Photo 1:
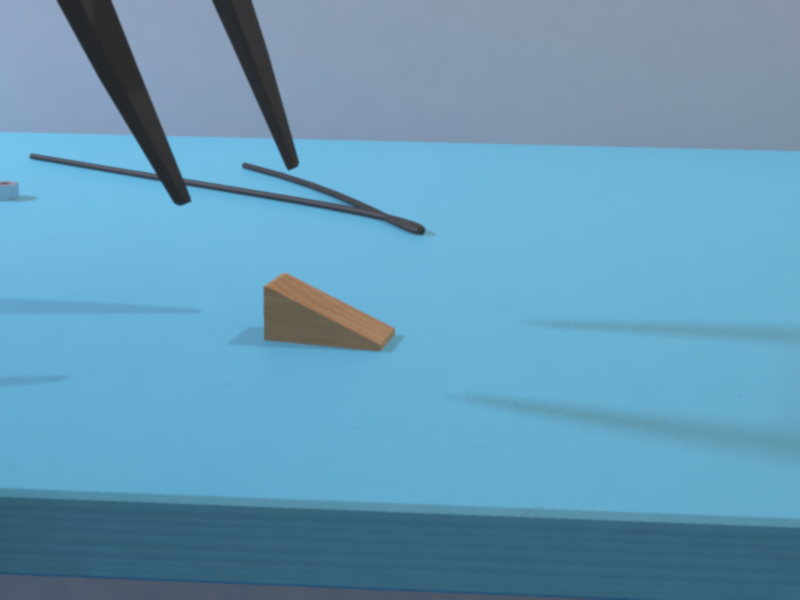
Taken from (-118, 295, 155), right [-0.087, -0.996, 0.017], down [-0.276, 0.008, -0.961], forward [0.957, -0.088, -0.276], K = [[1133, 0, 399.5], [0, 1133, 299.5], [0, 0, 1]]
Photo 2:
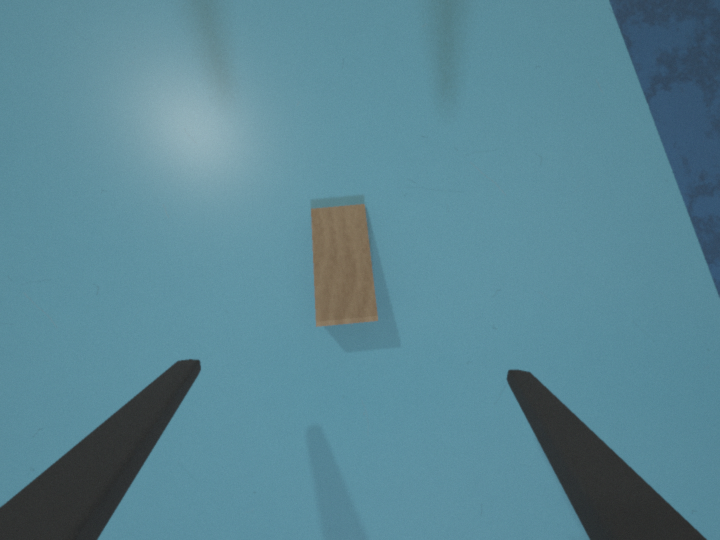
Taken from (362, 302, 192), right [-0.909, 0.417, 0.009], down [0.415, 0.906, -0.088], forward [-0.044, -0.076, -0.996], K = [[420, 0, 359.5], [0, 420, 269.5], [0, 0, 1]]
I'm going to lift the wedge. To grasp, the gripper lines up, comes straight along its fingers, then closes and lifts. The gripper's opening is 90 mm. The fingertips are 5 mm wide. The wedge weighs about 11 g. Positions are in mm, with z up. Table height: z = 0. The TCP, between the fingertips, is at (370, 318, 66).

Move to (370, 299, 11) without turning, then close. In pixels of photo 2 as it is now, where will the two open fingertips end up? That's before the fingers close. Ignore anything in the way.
(231, 305) and (442, 312)

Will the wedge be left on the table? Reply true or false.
false

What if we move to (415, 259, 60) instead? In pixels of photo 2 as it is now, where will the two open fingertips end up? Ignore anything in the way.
(0, 248) and (288, 258)

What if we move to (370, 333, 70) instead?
(215, 414) and (534, 424)

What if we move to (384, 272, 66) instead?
(98, 242) and (398, 252)
